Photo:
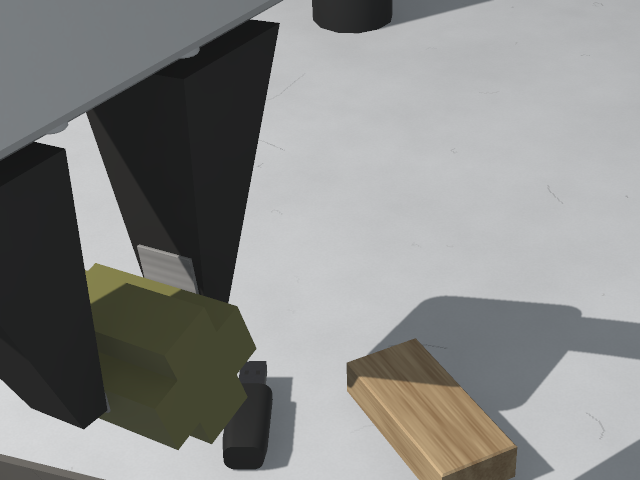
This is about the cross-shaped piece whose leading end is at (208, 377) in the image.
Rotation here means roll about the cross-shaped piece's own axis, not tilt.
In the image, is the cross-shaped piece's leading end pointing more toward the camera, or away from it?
toward

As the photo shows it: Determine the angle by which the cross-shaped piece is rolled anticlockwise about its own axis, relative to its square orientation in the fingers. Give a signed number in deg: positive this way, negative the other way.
14.6
